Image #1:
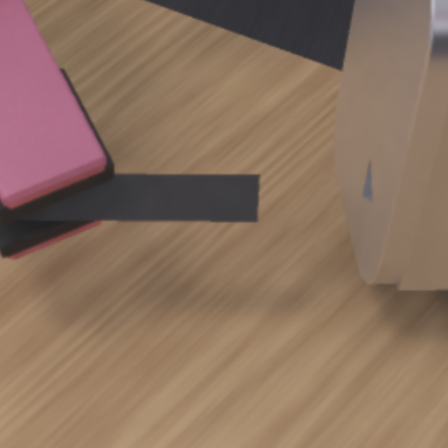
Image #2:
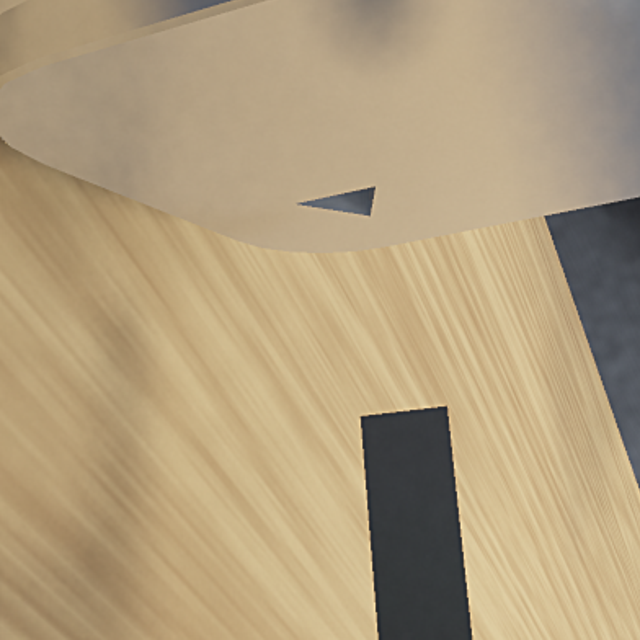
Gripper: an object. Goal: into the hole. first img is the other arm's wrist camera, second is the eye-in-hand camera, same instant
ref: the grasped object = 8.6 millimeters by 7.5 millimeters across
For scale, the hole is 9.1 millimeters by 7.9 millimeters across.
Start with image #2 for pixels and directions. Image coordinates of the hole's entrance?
(347, 202)
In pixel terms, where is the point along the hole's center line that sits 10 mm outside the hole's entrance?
(352, 297)
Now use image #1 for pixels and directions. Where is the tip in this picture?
(256, 198)
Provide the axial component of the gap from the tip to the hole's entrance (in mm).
22 mm
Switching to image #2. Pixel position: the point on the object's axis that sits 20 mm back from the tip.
(424, 622)
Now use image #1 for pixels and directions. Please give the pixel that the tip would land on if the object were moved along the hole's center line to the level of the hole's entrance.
(375, 195)
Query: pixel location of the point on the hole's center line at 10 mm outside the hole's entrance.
(314, 187)
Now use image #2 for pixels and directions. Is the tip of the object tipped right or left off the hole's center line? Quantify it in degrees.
left, 1 deg
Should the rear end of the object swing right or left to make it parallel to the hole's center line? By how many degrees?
left, 1 deg
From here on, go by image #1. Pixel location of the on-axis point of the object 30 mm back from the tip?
(94, 197)
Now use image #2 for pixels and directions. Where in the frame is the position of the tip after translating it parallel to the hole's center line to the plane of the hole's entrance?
(390, 213)
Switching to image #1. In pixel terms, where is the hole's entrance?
(368, 185)
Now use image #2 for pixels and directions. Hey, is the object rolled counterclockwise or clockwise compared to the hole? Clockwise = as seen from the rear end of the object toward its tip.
clockwise
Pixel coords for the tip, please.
(404, 413)
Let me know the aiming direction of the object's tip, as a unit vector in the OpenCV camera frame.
[-0.13, -0.95, 0.27]
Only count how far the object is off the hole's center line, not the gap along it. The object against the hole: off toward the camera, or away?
away
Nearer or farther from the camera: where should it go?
nearer
